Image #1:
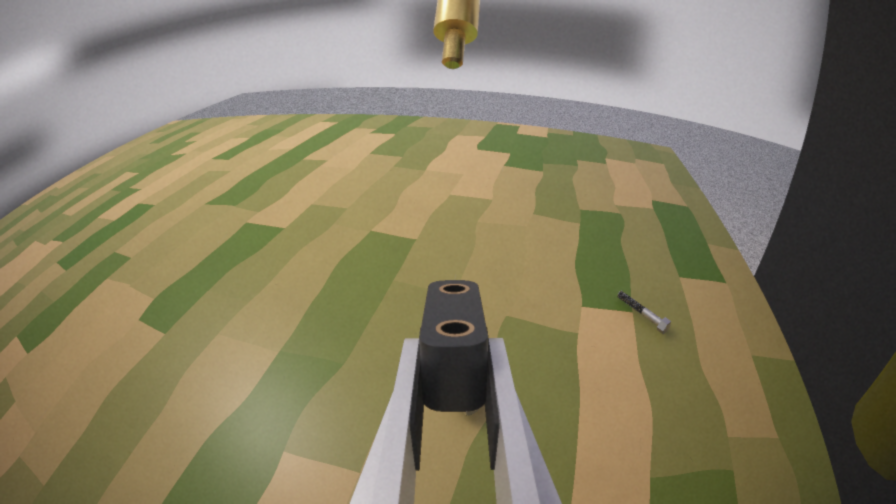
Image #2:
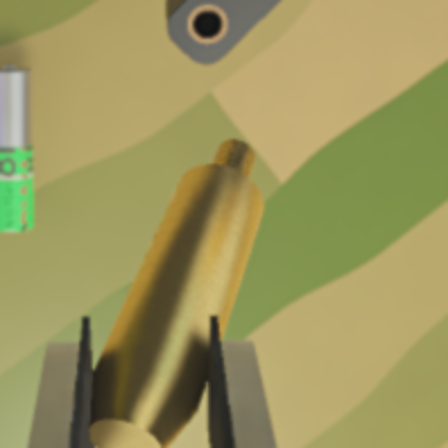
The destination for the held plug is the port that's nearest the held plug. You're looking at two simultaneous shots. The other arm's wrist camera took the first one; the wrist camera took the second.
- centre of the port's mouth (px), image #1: (454, 288)
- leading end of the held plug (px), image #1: (452, 65)
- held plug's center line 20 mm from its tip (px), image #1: (458, 8)
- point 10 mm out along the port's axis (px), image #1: (454, 253)
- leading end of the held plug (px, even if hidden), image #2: (237, 151)
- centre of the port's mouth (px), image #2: (207, 24)
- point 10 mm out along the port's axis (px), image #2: (211, 40)
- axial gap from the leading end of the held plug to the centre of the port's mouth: 59 mm
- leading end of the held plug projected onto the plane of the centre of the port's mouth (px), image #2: (207, 25)
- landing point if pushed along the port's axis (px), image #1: (454, 288)

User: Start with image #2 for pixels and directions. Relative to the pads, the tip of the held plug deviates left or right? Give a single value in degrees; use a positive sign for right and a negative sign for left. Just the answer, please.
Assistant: 18

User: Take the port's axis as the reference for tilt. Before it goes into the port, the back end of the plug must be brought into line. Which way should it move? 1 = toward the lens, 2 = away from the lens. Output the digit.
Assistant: 1

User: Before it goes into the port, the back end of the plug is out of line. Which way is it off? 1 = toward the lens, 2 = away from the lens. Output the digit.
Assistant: 2

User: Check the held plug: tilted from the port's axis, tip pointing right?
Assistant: yes

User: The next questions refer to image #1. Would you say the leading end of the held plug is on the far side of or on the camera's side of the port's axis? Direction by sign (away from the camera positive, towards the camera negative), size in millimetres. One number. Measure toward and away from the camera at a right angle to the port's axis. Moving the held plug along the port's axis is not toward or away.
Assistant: 0
